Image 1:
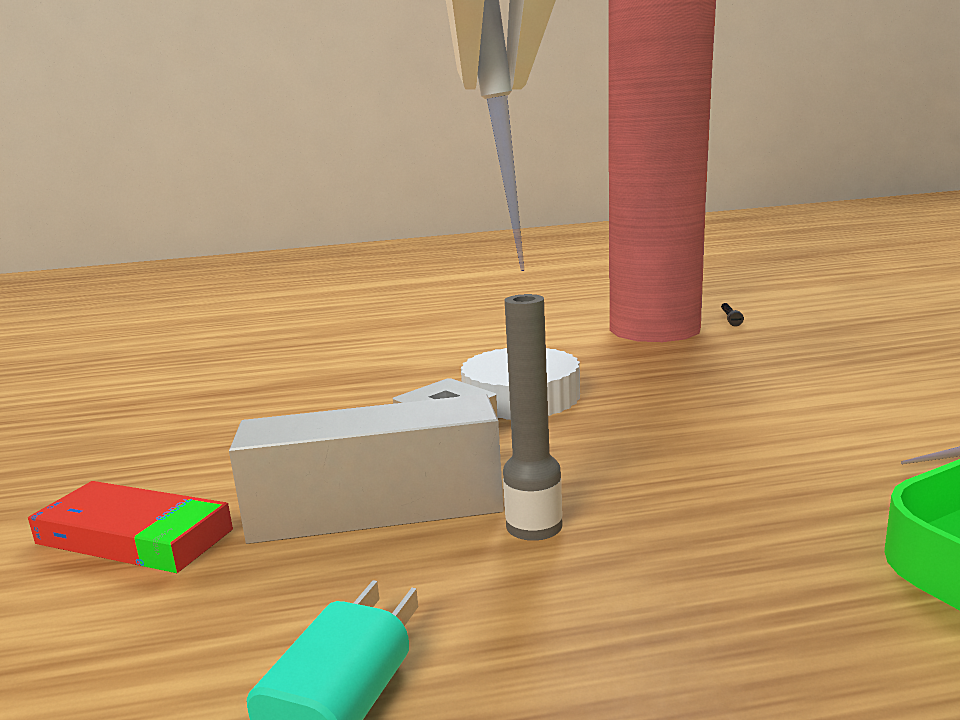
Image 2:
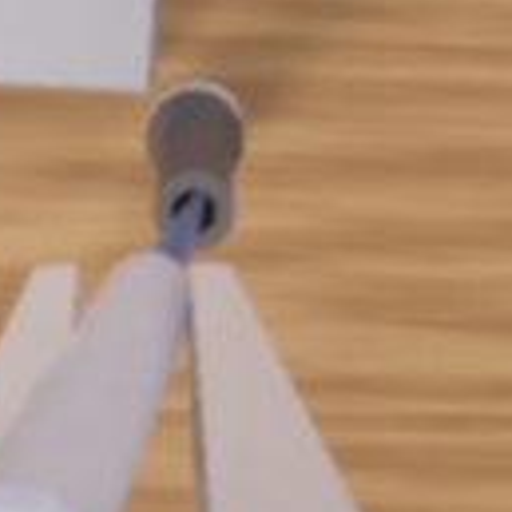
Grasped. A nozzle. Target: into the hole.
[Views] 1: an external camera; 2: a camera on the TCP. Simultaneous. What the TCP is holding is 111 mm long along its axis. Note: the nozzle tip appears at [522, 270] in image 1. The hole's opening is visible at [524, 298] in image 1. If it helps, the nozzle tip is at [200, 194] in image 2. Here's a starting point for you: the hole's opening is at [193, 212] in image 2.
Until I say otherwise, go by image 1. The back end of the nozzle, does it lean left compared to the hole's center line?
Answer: Yes
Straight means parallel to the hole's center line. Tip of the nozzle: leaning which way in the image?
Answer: Right
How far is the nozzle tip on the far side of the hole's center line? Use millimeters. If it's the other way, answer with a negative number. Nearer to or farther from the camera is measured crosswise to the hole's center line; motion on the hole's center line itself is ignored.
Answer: +4.7
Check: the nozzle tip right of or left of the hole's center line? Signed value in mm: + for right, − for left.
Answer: -0.1
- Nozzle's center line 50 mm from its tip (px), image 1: [498, 107]
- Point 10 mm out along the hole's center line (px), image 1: [522, 267]
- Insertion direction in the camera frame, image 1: [0.06, 0.94, 0.32]
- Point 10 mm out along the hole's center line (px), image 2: [193, 228]
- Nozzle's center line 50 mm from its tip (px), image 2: [154, 286]
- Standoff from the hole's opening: 8.2 mm
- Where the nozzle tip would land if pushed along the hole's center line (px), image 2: [200, 182]
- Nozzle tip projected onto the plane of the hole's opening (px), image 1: [523, 295]
